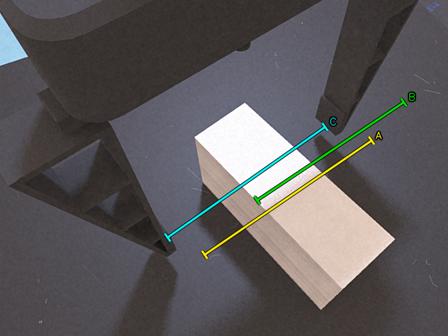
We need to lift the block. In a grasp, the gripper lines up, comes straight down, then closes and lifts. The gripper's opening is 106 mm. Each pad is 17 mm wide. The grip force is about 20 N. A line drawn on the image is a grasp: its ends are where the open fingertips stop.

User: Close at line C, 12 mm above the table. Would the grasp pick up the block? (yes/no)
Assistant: yes
